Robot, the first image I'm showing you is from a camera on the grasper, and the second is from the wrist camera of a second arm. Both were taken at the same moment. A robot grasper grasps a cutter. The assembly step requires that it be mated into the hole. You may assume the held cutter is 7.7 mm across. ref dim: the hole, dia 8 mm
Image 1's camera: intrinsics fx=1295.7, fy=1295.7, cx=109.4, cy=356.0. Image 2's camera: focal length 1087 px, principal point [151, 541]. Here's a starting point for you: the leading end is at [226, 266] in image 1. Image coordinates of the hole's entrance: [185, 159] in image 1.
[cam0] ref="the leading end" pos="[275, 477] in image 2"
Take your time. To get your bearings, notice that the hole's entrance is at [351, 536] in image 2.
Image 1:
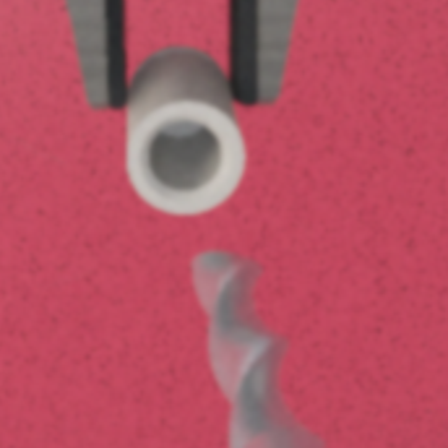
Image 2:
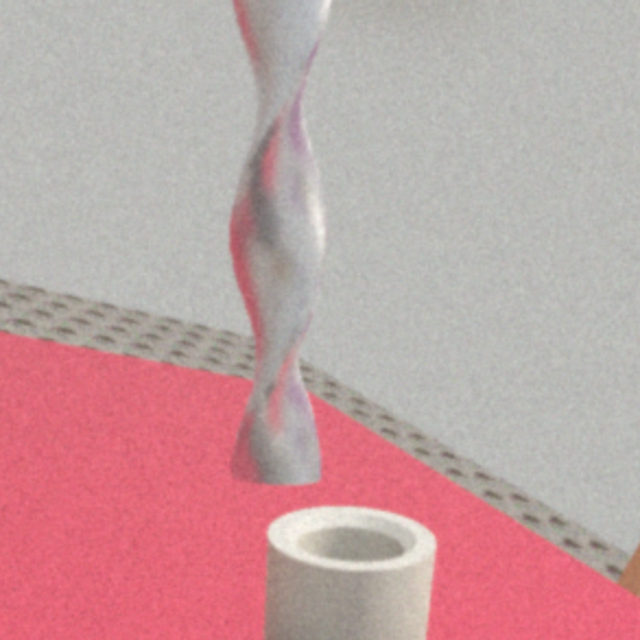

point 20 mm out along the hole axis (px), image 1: [193, 231]
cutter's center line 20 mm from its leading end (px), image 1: [247, 343]
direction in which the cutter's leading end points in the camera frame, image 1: [-0.02, -0.43, 0.90]
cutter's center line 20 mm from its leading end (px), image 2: [278, 237]
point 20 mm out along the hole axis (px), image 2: [372, 264]
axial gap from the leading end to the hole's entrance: 0.3 mm
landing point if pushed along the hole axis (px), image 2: [275, 480]
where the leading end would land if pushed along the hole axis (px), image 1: [225, 265]
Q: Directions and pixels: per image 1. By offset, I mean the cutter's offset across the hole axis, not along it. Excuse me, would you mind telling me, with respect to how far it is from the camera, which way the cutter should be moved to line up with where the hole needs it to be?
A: Nearer the camera
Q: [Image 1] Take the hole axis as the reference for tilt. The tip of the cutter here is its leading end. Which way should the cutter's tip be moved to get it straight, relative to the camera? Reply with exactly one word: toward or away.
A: toward
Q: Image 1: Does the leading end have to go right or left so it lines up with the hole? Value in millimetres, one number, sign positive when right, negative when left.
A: -2.7
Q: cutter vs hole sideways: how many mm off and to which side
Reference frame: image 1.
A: 2.7 mm, right
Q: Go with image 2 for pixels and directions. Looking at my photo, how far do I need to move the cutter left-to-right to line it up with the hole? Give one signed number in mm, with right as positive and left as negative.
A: +6.2 mm
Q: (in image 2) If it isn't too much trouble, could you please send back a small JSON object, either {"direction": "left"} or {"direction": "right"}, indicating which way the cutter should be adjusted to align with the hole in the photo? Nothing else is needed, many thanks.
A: {"direction": "right"}
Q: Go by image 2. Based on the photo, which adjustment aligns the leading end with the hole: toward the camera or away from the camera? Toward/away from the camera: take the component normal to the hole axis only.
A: toward
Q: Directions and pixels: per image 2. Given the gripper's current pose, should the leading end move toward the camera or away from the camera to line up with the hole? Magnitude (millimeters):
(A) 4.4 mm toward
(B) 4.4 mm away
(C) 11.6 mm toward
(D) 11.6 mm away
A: C
